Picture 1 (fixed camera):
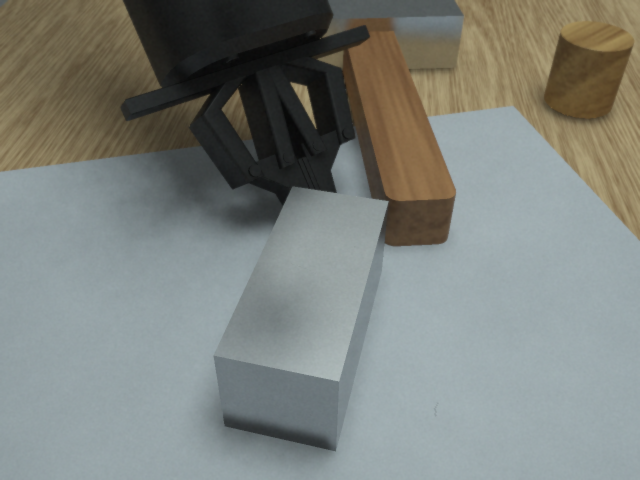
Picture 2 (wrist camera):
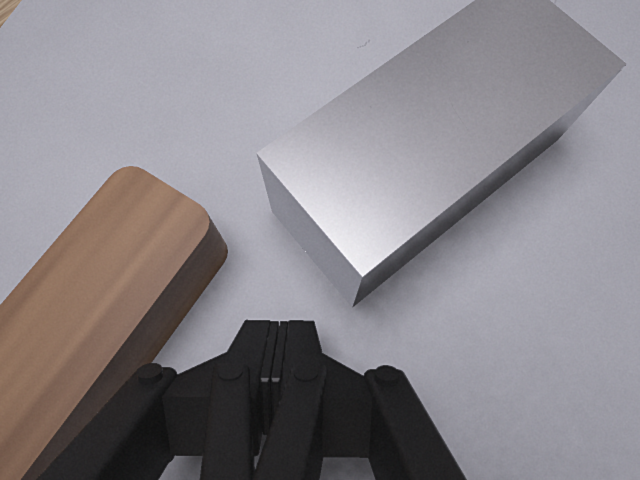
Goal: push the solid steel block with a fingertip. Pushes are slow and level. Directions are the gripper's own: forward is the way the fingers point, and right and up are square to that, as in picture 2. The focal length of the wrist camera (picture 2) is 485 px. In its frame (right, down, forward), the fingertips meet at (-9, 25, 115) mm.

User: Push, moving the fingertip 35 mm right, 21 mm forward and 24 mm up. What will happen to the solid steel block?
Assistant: It slides, and turns counterclockwise by about 20° (seen from above).
